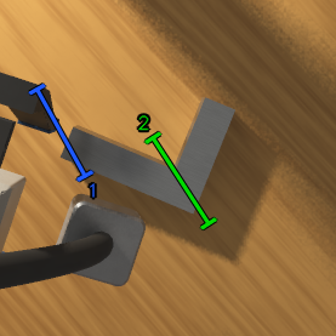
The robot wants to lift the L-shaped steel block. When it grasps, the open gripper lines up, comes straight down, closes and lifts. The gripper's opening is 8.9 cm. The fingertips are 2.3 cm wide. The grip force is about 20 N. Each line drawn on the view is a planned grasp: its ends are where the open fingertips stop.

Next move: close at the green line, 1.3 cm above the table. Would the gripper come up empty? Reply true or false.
false
